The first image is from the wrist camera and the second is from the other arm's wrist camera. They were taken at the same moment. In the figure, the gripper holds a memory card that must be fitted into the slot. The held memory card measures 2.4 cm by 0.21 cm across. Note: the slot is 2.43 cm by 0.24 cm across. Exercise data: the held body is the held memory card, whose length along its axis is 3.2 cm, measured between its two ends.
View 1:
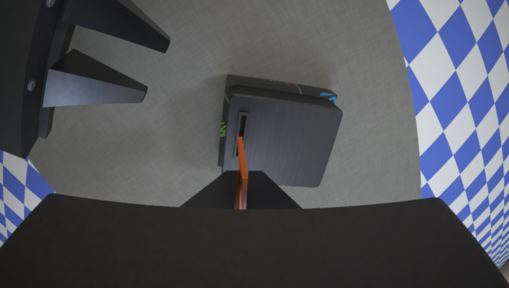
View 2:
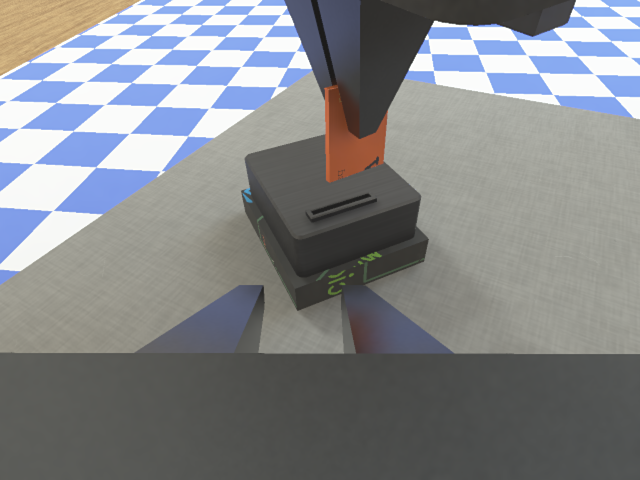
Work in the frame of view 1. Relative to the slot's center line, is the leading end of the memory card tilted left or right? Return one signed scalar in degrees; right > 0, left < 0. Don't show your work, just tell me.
-3
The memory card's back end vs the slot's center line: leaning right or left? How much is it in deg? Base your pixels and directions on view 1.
right, 3°
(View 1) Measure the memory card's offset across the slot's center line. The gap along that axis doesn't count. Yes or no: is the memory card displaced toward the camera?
No
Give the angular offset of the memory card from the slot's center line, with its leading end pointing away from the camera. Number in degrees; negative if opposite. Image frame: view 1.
-3
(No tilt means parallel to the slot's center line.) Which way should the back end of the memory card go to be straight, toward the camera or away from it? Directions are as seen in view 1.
Toward the camera, by 3°.
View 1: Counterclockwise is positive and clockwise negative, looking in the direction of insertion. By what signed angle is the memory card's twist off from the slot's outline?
+8°
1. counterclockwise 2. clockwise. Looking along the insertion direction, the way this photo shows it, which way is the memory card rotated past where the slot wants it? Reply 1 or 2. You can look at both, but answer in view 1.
1
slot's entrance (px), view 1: (240, 136)
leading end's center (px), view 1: (240, 157)
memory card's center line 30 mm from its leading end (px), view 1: (245, 198)
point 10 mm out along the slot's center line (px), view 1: (241, 145)
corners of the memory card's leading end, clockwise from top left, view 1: (237, 136), (242, 136), (242, 176), (238, 176)
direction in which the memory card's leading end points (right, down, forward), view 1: [-0.11, -0.50, 0.86]
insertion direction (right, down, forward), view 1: [-0.06, -0.46, 0.89]
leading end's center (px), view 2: (355, 172)
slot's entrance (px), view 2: (341, 203)
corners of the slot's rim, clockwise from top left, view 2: (310, 210), (368, 192), (371, 195), (313, 214)
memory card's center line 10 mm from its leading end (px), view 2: (356, 146)
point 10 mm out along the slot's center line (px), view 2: (342, 181)
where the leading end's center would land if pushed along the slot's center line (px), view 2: (354, 198)
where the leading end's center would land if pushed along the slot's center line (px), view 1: (240, 146)
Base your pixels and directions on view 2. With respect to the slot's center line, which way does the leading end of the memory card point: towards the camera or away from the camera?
towards
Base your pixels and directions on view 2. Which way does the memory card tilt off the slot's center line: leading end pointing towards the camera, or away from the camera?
towards
